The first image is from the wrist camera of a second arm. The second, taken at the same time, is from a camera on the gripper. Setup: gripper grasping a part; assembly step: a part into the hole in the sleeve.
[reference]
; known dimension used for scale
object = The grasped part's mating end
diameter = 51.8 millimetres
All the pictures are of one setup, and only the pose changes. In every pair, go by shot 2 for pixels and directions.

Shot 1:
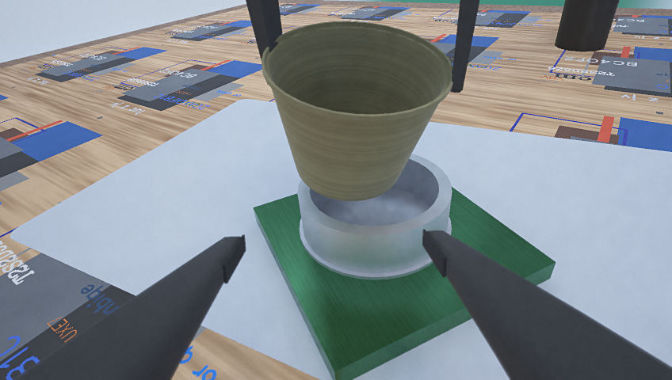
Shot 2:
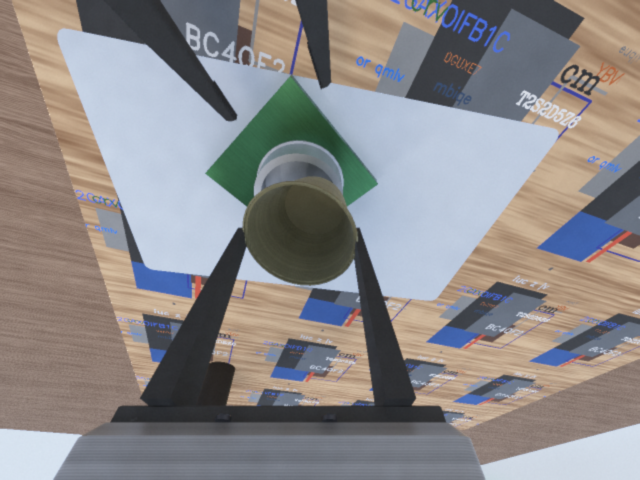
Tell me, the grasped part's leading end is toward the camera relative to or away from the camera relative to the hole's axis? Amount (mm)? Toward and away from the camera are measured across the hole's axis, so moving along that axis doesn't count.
away, 3 mm
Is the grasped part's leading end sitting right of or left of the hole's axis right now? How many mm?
right, 14 mm
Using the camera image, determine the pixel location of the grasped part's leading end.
(314,207)
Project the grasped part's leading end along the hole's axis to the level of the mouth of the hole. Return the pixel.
(314,201)
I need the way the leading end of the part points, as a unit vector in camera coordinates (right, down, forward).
[0.17, -0.49, 0.85]
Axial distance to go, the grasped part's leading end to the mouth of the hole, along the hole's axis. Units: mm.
9 mm

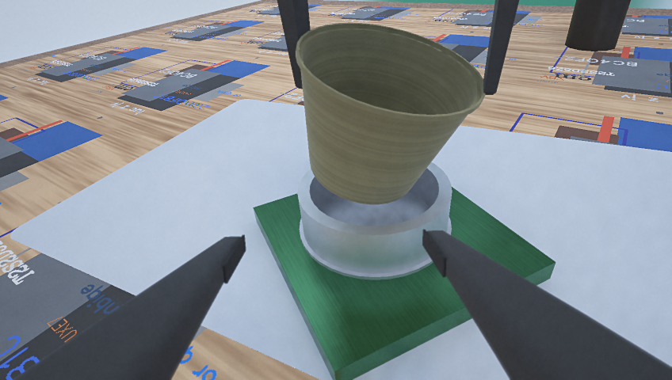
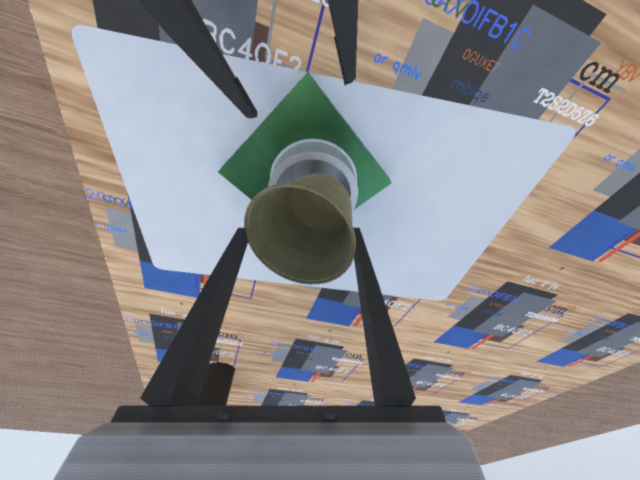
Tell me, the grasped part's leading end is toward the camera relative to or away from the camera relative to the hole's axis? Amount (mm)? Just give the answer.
away, 3 mm
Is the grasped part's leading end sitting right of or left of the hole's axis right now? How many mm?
right, 6 mm
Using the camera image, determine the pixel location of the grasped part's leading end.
(320,204)
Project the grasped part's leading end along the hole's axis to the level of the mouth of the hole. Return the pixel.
(320,199)
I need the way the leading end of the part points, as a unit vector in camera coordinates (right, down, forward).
[0.27, -0.54, 0.80]
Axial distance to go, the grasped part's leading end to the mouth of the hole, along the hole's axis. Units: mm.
8 mm

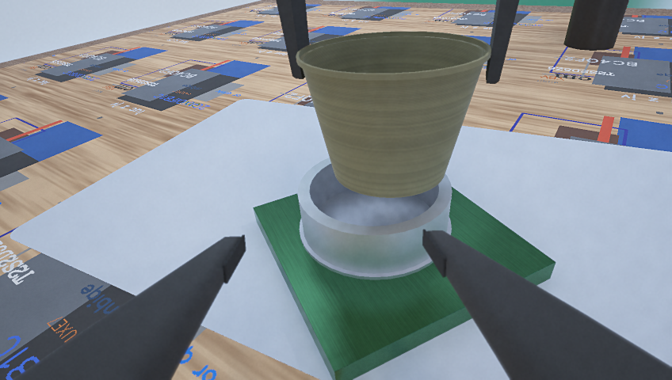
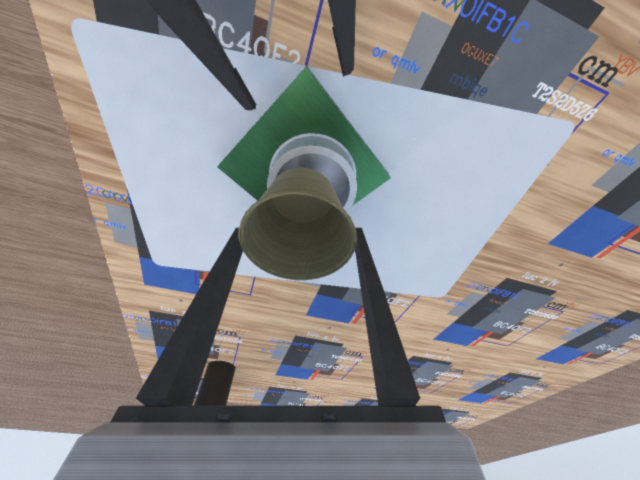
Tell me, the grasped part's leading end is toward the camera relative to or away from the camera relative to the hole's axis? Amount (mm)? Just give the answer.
away, 1 mm
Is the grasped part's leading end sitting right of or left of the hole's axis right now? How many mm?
left, 7 mm
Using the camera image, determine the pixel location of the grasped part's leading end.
(302,197)
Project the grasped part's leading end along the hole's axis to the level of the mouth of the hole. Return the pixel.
(303,191)
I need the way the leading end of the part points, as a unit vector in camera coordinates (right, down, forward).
[0.00, -0.67, 0.74]
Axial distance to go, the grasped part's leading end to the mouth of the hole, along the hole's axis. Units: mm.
10 mm
